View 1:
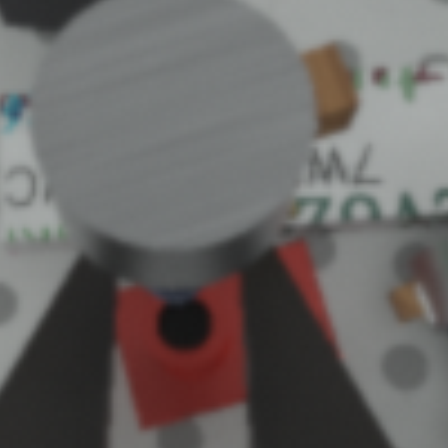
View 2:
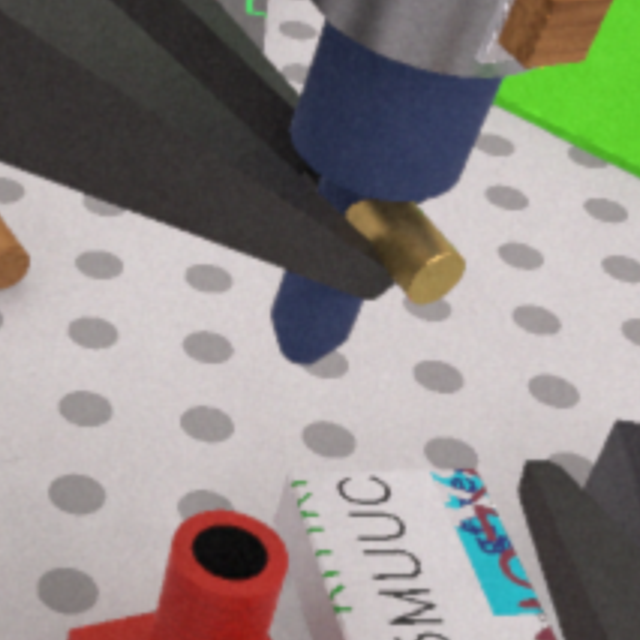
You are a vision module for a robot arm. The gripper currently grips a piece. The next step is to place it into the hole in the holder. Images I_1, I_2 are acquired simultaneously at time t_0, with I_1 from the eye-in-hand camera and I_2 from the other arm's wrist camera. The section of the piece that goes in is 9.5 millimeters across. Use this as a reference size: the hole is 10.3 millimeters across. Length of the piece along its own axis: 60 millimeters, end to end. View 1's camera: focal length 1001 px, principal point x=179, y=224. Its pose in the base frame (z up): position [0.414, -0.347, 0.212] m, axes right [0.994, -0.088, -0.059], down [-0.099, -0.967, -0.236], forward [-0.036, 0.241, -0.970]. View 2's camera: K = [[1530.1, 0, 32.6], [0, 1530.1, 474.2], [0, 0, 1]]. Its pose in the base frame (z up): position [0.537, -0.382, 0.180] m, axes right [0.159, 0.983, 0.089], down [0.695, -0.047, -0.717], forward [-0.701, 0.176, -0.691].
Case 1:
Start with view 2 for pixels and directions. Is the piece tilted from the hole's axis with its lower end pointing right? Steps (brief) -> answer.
Lower end at x=299, y=351
30 mm back along its center line: x=380, y=136
If it were straight, that would be at x=360, y=125
The difference has a component of 21.9 px right
At about 9.89 px/mm, that's 21.9 / 9.89 = 2.2 mm
Its top leans asin(2.2 / 30) = 4° that way, so its lower end points left
Answer: no

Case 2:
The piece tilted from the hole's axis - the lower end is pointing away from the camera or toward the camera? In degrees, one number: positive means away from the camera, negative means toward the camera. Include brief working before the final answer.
If it were straight, the piece would be seen about 53° from end-on
It's seen about 51° from end-on
Its top leans 53 - 51 = 2° toward the camera, so its lower end points away from the camera
Answer: 2
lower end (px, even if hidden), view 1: x=175, y=277
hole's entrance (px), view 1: x=184, y=323
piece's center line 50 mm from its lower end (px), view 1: x=172, y=152
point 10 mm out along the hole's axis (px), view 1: x=181, y=315
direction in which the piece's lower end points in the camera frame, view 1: [0.00, 0.29, 0.96]
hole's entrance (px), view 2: x=230, y=552
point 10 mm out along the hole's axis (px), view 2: x=244, y=498
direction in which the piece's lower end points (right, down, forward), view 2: [-0.15, 0.67, 0.72]
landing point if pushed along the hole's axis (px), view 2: x=244, y=555
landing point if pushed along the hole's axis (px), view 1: x=187, y=313

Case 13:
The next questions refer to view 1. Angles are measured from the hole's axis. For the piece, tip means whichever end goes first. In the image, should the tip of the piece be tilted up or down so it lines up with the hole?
up

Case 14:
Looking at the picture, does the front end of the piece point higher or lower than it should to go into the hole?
lower

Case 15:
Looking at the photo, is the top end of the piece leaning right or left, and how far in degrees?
Right, 3°

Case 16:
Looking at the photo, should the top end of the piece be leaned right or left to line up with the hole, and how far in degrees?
Left, 3°
